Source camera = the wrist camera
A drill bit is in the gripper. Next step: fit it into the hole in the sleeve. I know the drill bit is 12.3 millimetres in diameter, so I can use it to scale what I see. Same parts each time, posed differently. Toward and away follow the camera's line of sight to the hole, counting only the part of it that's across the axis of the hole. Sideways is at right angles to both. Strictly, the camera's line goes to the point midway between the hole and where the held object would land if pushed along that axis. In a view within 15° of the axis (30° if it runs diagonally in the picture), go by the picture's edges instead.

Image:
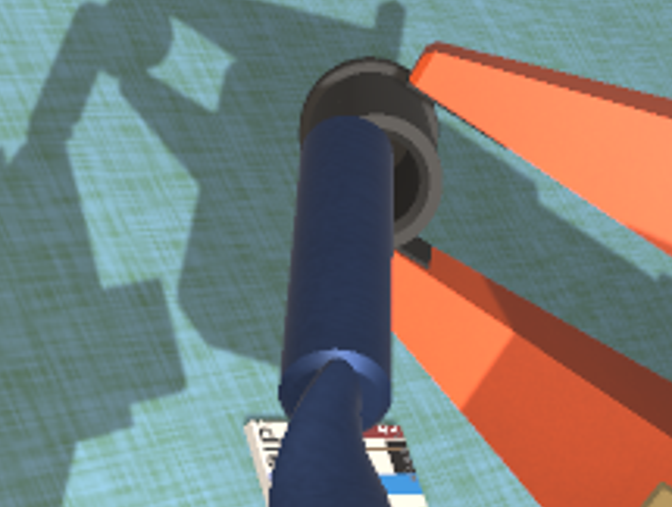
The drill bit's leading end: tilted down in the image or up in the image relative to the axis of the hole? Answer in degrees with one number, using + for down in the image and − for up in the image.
-16

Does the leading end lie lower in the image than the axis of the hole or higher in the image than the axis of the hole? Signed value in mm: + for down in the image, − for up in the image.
-5.7
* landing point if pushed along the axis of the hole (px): x=346, y=142
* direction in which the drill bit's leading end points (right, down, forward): [0.06, -0.73, 0.69]
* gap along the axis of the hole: 5.9 mm

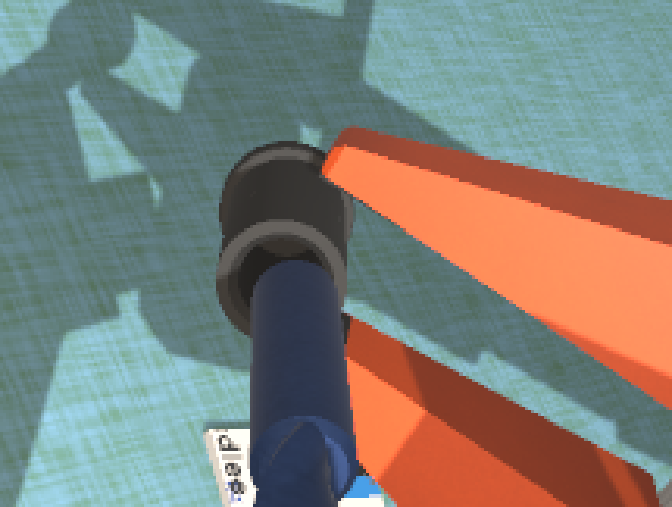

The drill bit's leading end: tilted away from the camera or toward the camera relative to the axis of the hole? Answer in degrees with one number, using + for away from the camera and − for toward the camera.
1

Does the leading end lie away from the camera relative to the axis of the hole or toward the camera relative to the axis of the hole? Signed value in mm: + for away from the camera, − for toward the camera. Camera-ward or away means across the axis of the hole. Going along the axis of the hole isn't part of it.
1.1
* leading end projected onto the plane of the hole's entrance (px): x=295, y=292
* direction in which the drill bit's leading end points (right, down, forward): [-0.01, -0.53, 0.85]
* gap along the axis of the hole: 2.1 mm

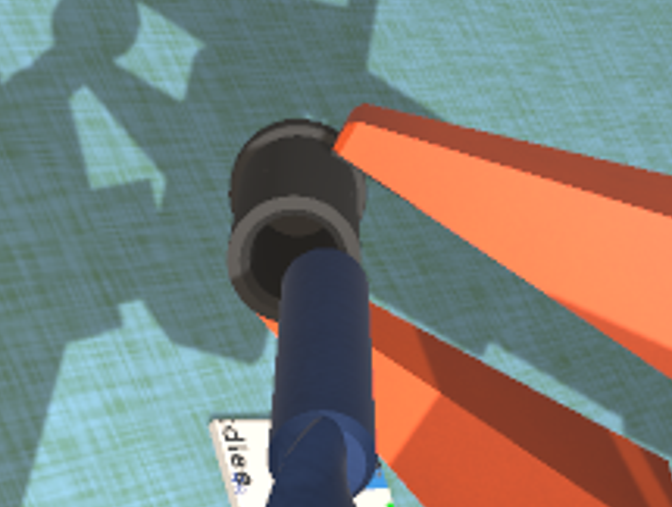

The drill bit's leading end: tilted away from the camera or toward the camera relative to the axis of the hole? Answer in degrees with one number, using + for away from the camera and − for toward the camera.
-1

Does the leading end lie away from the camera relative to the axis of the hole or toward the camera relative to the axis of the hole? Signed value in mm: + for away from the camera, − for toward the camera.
3.4
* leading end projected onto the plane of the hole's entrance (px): x=325, y=286
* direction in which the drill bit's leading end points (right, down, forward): [0.04, -0.55, 0.83]
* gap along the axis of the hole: 0.2 mm

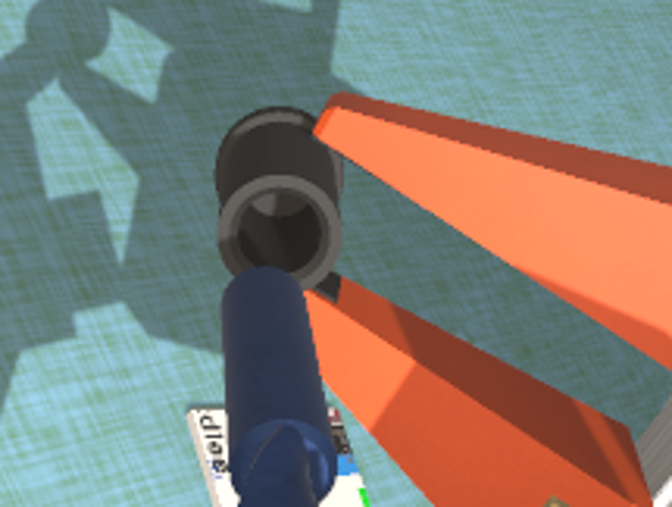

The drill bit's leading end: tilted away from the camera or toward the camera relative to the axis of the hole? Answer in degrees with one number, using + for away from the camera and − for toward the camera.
1

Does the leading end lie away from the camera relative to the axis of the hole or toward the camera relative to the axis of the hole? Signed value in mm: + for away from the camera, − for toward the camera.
4.4
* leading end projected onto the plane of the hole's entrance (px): x=264, y=265
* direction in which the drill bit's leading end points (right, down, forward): [-0.05, -0.52, 0.85]
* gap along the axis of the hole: 15.9 mm

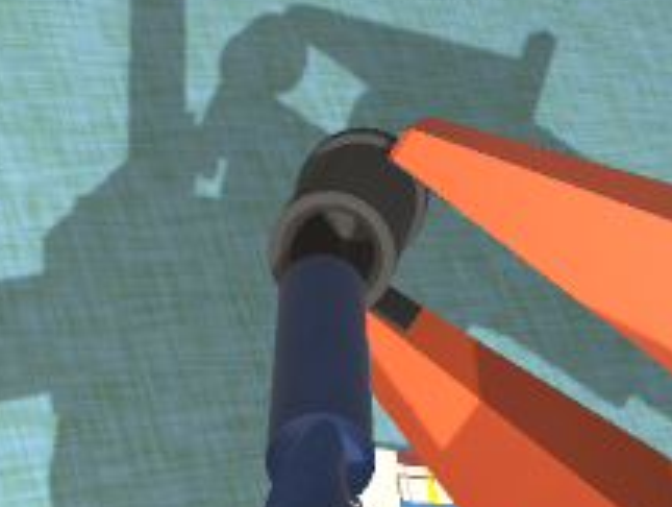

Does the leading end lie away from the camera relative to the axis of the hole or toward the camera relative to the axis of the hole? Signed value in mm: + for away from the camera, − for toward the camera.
2.4
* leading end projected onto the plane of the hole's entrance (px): x=331, y=274
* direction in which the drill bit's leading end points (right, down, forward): [0.03, -0.54, 0.84]
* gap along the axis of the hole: 8.0 mm

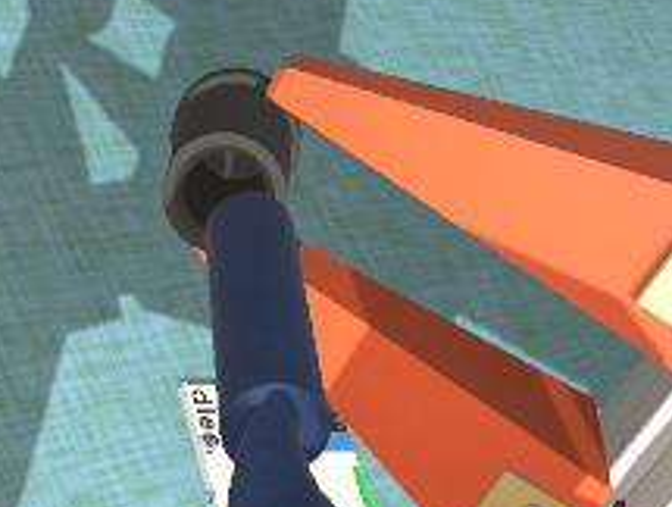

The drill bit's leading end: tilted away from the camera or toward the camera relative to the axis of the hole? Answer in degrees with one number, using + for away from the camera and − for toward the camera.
-5

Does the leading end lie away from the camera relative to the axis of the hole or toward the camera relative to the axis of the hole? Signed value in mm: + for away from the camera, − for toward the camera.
-2.4
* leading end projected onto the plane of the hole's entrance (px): x=255, y=185
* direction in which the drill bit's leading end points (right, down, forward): [-0.07, -0.63, 0.77]
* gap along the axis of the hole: 18.9 mm

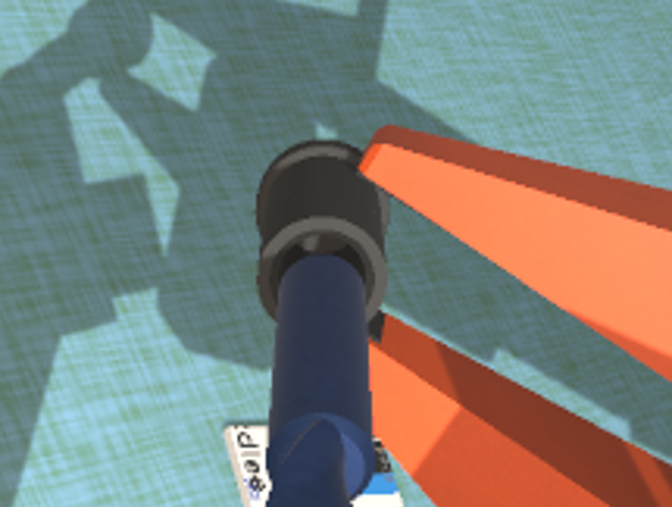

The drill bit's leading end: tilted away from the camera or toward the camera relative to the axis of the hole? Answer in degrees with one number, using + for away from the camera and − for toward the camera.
0

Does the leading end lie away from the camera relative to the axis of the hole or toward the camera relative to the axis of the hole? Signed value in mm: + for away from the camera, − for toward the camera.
0.0
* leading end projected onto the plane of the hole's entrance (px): x=321, y=280
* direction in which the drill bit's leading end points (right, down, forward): [0.03, -0.54, 0.84]
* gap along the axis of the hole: 4.6 mm

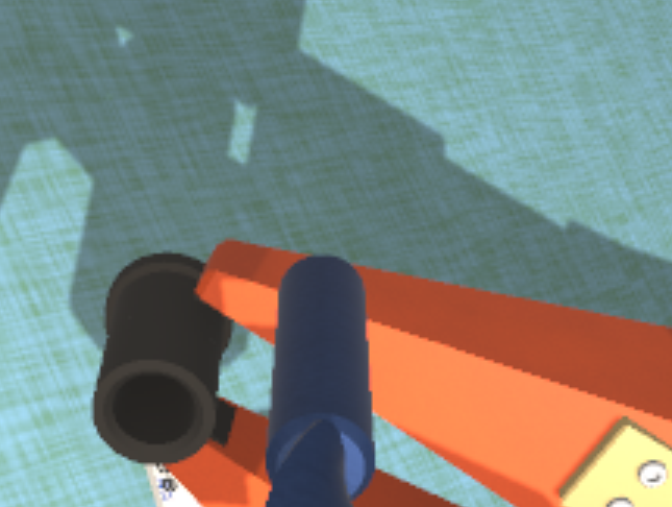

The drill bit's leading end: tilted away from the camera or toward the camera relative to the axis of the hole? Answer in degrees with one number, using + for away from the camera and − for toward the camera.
5

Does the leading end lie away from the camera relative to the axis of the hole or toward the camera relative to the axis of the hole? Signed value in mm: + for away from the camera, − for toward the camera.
-23.4
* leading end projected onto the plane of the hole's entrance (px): x=321, y=288
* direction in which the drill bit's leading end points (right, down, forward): [0.03, -0.54, 0.84]
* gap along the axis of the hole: 1.2 mm
